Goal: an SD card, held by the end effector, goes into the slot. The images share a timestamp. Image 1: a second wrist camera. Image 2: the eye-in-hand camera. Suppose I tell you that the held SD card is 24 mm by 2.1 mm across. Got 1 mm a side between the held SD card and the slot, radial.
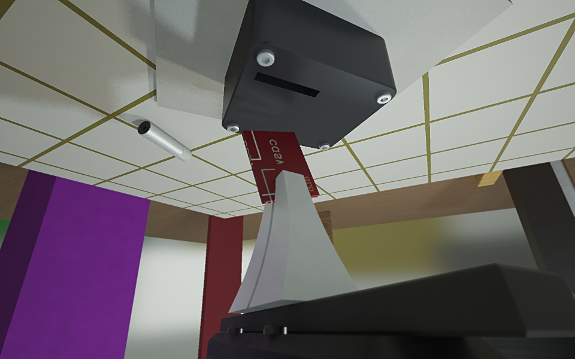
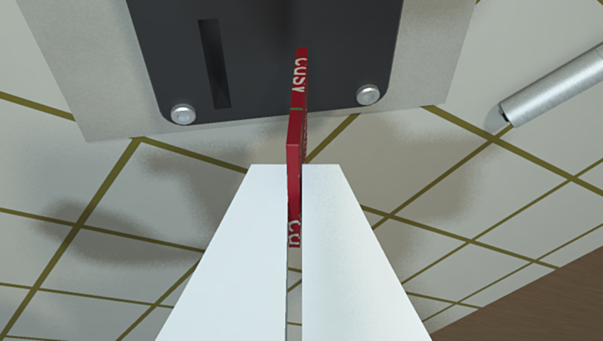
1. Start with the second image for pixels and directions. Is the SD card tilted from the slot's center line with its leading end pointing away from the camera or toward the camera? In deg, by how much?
away, 13°
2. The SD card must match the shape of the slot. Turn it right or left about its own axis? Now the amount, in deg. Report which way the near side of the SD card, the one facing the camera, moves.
left, 1°
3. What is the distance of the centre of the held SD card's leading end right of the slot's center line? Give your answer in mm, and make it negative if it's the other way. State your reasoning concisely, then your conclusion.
Leading end at (302, 97), slot at (216, 67)
Gap along the axis ≈ 10.8 mm
Pushed straight in, it lands at (295, 64)
Its miss has a component of 79.2 px right
Scale that way ≈ 4.47 px/mm
Offset = 79.2 / 4.47 = 17.7 mm
Answer: 17.7
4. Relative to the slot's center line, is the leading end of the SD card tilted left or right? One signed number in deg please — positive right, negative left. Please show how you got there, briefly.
Leading end at (302, 97)
30 mm back along its center line: (294, 193)
If it were straight, that would be at (326, 214)
The difference has a component of 30.9 px left
At about 5.67 px/mm, that's 30.9 / 5.67 = 5.4 mm
Its rear end leans asin(5.4 / 30) = 10° that way, so its leading end points right
Answer: 10
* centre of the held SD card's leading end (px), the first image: (269, 132)
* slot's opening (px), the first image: (288, 85)
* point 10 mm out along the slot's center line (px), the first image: (289, 107)
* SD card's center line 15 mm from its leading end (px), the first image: (279, 161)
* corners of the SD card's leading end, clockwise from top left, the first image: (242, 130), (294, 131), (292, 134), (241, 133)
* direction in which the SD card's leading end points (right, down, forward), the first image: [-0.30, -0.86, 0.42]
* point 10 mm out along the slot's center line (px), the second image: (218, 99)
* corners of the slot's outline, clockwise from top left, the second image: (197, 19), (218, 18), (231, 107), (214, 109)
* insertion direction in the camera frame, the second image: [-0.15, -0.79, 0.60]
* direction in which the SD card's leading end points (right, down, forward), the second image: [0.05, -0.65, 0.76]
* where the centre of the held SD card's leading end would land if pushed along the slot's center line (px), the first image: (268, 111)
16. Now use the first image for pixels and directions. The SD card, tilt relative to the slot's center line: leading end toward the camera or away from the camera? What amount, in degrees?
away, 5°
